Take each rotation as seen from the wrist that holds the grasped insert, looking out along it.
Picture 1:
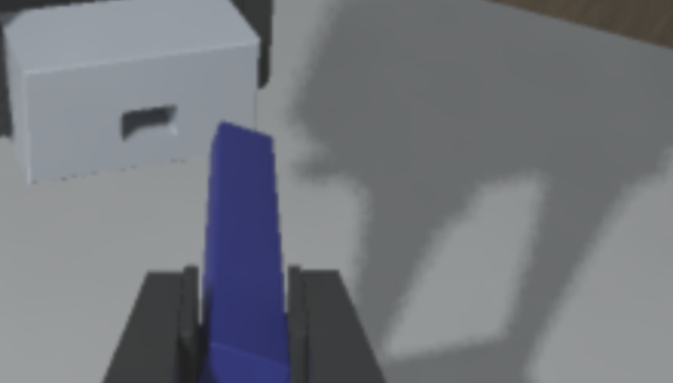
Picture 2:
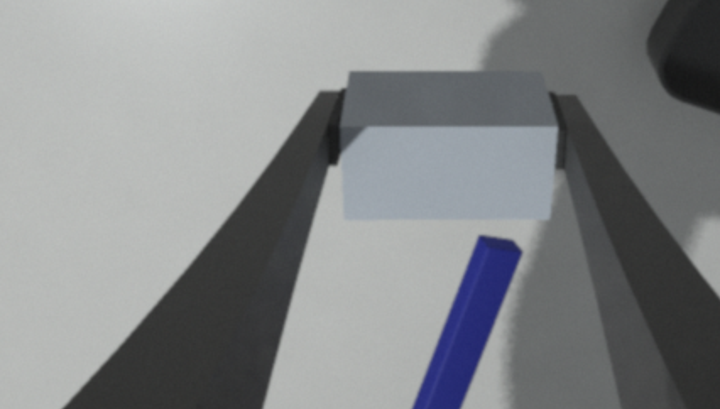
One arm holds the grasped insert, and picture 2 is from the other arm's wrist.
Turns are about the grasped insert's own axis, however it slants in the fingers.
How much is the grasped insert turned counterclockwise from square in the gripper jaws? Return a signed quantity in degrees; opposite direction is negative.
-19
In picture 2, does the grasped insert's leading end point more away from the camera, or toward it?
Toward
